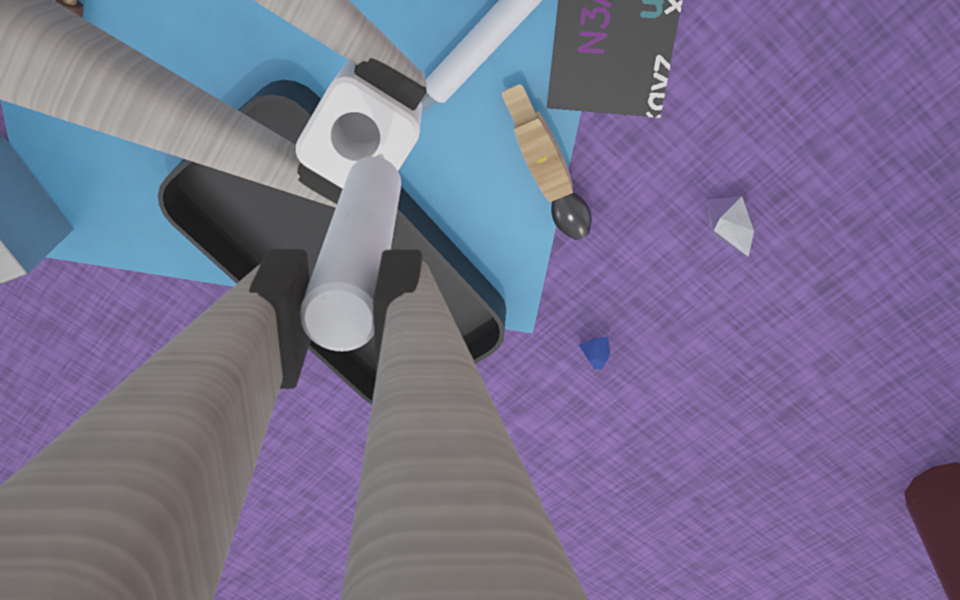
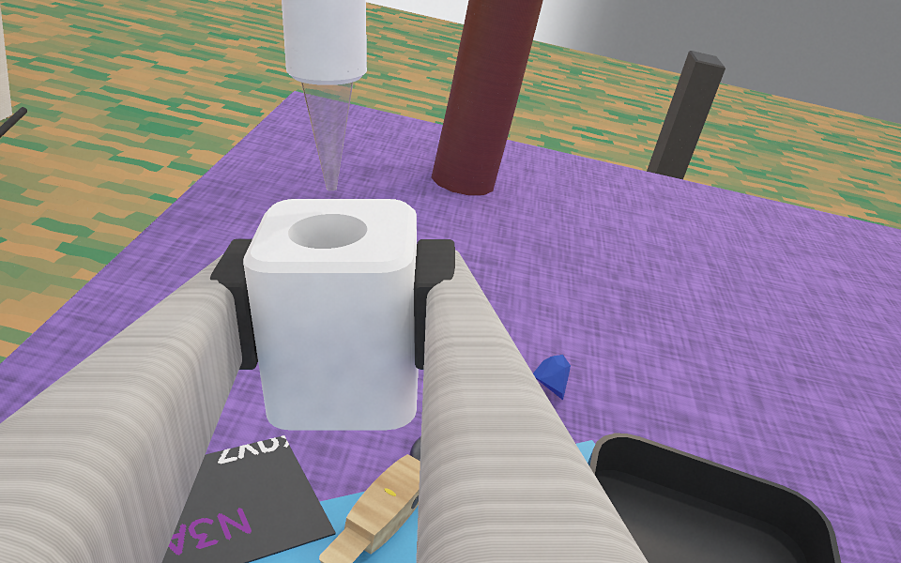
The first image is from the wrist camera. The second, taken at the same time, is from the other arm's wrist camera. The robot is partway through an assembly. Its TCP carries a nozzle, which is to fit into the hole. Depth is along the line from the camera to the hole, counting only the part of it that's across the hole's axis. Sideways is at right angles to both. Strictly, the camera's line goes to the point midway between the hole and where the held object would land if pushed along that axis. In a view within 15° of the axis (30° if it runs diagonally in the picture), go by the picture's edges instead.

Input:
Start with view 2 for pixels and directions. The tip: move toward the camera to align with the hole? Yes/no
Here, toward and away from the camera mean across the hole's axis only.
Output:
yes
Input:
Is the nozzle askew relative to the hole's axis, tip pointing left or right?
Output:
left
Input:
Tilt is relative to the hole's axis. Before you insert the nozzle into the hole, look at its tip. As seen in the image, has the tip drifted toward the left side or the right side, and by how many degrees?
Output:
The left side, 2 degrees
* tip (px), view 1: (380, 156)
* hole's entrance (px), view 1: (355, 136)
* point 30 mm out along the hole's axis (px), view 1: (343, 166)
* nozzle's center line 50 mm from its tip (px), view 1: (363, 224)
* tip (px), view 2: (331, 189)
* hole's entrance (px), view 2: (327, 230)
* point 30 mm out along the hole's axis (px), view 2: (313, 56)
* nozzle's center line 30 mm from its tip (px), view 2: (324, 17)
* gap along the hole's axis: 4.3 mm
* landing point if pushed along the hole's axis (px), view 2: (333, 210)
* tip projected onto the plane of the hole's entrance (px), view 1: (381, 152)
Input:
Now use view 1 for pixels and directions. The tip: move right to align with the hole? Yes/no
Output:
no
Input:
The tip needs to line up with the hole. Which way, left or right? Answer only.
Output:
left
